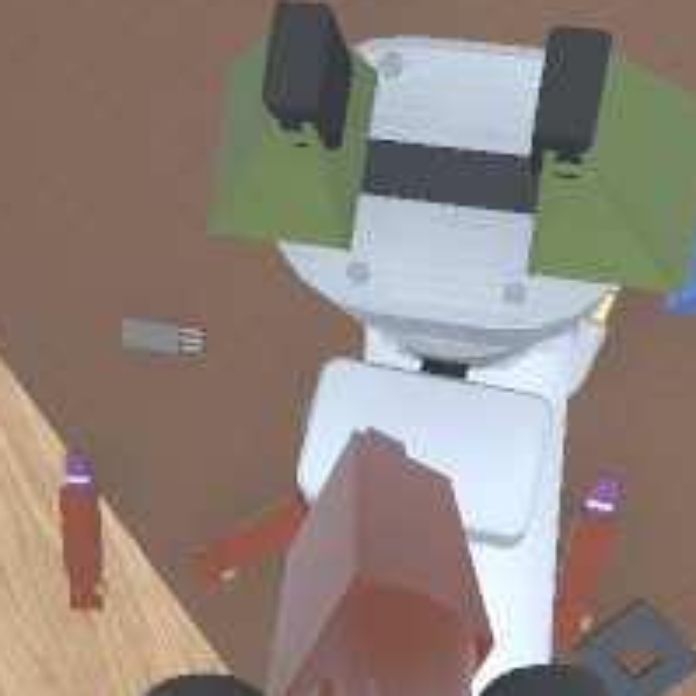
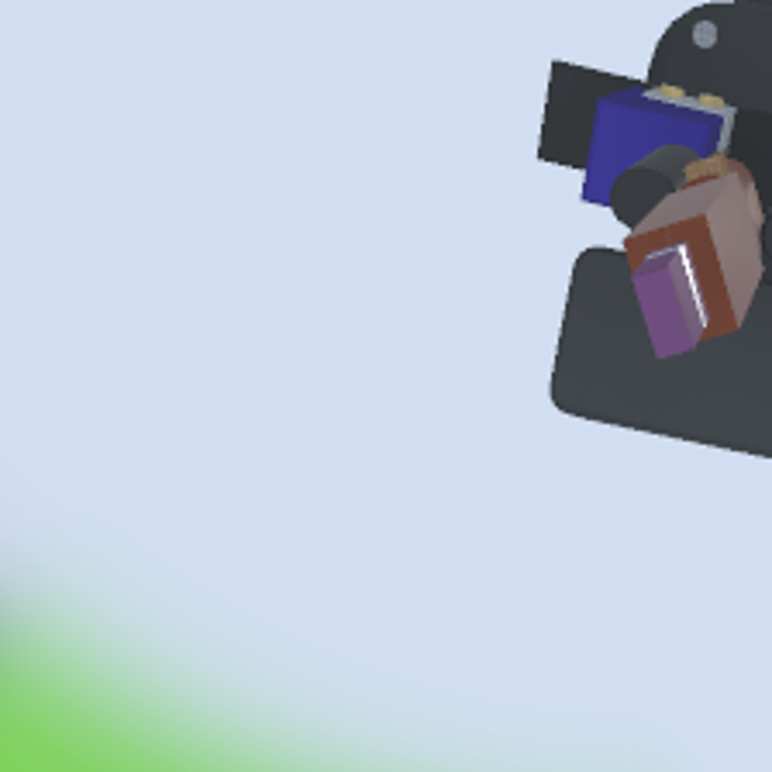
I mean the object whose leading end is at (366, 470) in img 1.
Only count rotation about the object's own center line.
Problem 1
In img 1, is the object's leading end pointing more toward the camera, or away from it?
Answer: away
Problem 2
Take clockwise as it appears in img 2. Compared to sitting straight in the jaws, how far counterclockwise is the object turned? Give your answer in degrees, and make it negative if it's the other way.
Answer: +30
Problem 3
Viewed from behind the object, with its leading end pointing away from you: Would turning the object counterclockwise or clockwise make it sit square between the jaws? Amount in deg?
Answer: 30° counterclockwise
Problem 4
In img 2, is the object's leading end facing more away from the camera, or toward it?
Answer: toward
